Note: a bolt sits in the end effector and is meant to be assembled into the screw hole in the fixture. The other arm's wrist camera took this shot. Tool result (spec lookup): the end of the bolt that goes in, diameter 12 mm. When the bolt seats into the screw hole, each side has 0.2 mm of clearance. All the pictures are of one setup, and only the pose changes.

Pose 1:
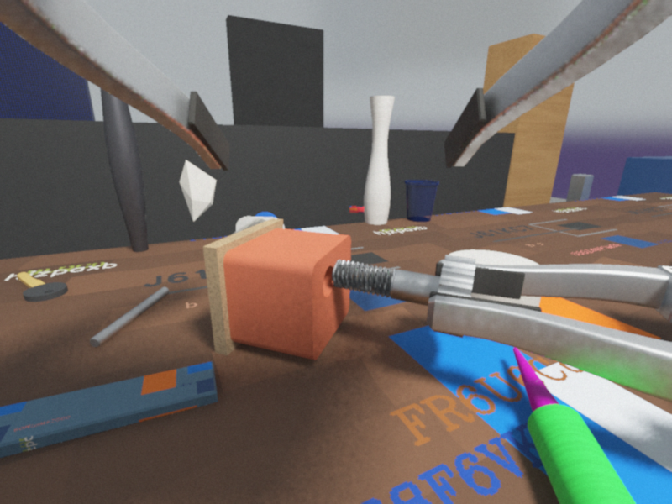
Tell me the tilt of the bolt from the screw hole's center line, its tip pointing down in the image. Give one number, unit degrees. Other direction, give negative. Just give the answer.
-3
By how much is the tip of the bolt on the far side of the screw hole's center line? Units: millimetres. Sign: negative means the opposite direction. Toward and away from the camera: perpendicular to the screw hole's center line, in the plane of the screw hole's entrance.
7.2
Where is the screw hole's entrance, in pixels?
[328, 281]

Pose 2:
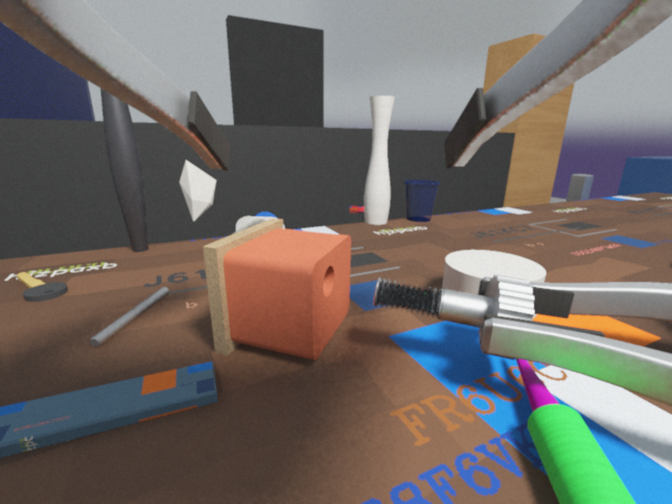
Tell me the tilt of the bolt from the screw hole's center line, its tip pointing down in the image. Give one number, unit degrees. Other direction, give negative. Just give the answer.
-2
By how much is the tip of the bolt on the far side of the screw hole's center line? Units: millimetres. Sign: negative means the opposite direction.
5.5
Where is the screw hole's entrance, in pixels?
[328, 281]
